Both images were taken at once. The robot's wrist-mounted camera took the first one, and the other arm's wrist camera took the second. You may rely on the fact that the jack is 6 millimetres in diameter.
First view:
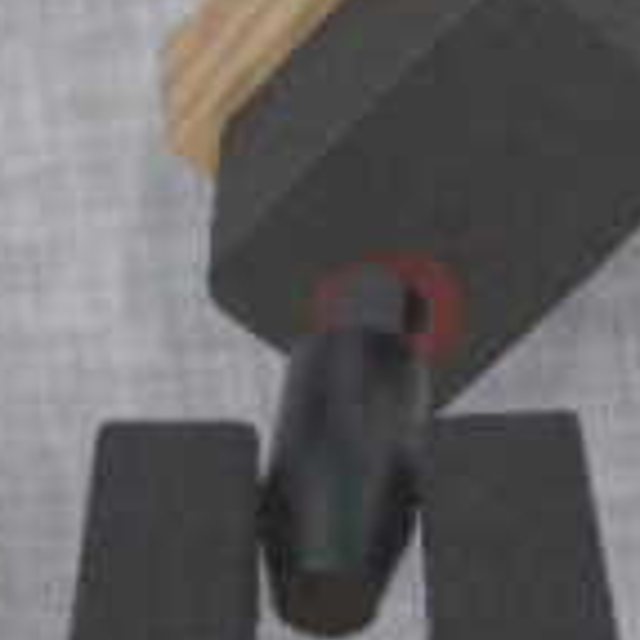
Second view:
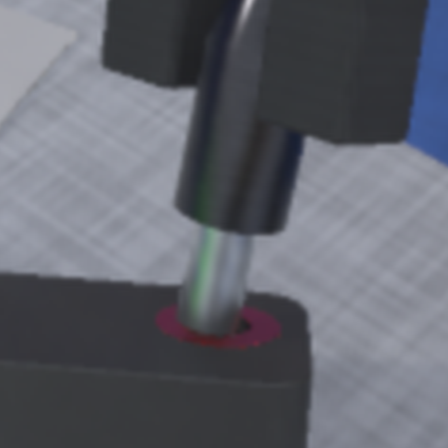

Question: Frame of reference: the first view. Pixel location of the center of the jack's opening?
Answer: (387, 313)
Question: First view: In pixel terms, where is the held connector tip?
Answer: (368, 286)
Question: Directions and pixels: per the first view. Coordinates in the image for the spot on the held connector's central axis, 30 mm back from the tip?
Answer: (329, 569)
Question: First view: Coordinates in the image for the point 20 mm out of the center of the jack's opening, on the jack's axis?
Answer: (398, 474)
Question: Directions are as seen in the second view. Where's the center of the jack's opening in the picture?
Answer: (218, 323)
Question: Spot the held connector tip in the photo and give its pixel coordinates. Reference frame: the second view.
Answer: (204, 330)
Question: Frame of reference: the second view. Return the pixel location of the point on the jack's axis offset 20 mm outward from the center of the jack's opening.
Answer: (233, 106)
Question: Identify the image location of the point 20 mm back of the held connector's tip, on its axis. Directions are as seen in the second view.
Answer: (250, 114)
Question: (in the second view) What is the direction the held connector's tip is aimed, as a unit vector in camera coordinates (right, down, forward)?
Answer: [-0.17, 0.94, 0.29]
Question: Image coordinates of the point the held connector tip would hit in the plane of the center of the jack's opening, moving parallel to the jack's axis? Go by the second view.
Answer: (204, 334)
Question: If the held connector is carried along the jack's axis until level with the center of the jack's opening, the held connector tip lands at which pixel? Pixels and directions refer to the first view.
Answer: (368, 283)
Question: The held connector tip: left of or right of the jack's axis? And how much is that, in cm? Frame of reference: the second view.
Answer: Left, 0.11 cm
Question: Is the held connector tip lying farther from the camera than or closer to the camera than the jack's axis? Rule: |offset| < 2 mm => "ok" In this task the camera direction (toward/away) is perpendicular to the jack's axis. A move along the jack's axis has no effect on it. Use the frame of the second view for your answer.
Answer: Closer
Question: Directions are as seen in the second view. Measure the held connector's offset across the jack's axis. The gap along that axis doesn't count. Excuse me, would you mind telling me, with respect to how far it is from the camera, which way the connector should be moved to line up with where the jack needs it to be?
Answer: Farther from the camera
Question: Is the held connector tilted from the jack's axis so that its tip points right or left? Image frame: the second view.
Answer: Left
